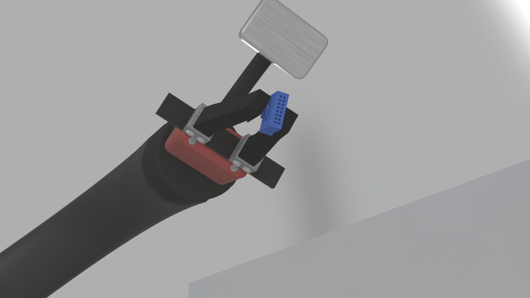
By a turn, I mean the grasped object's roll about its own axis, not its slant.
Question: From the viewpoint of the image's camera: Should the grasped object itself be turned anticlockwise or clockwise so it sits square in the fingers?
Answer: clockwise
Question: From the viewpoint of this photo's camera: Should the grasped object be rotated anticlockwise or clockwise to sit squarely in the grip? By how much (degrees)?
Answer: clockwise, 17 degrees
